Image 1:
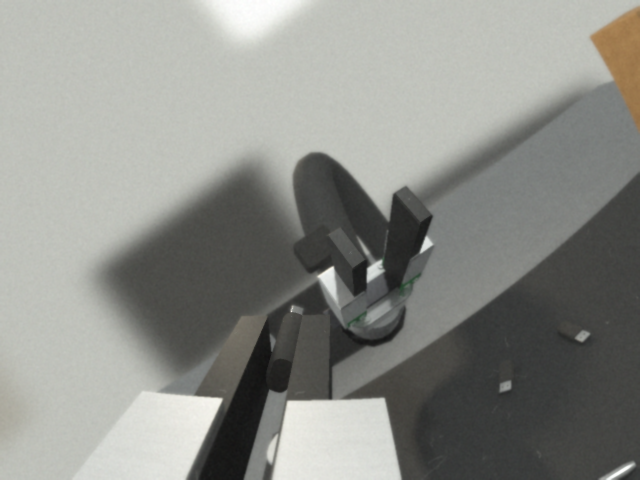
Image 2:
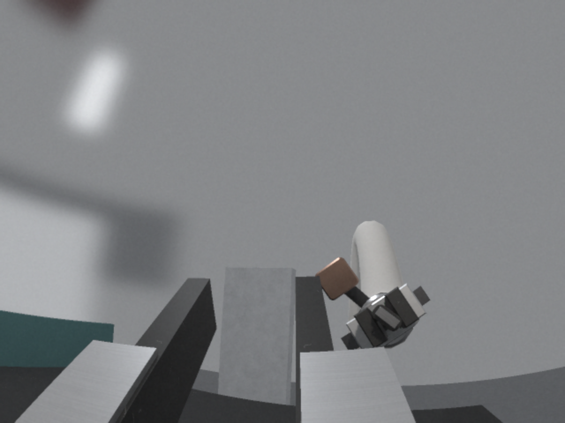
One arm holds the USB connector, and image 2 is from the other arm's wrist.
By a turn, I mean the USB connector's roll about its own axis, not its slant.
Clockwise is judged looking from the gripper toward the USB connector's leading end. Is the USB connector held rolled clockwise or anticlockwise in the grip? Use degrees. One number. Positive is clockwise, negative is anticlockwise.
+19
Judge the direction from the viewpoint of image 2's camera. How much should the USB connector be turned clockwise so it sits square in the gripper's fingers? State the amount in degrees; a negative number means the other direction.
+19
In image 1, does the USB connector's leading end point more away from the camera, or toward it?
away
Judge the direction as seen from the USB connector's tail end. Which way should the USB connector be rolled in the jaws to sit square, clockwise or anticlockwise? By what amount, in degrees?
19 degrees anticlockwise
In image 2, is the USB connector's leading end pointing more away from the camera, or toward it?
toward
